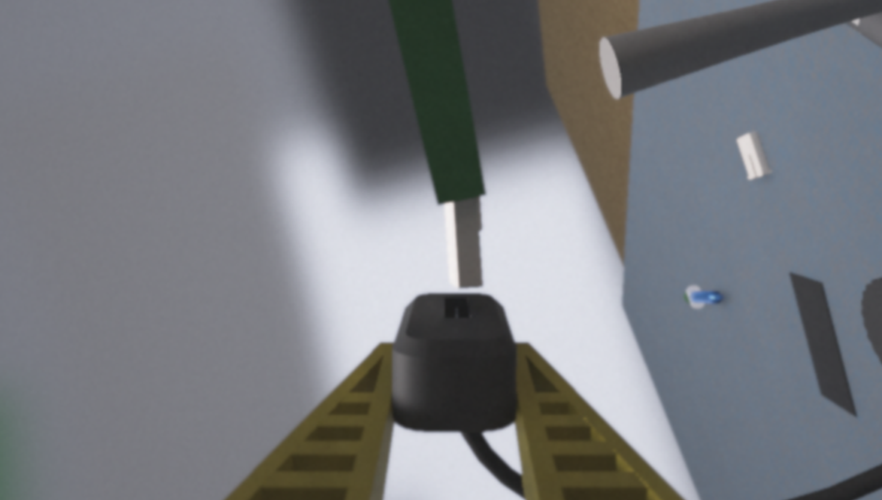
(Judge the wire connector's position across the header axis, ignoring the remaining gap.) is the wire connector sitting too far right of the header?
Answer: yes
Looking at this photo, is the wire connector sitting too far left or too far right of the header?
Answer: It's sitting too far right.
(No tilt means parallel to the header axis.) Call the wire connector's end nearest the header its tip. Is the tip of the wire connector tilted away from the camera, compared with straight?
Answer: No
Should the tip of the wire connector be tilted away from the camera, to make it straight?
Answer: Yes
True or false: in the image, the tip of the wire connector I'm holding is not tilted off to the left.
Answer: True
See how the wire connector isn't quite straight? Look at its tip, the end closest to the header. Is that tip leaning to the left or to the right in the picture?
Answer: Right
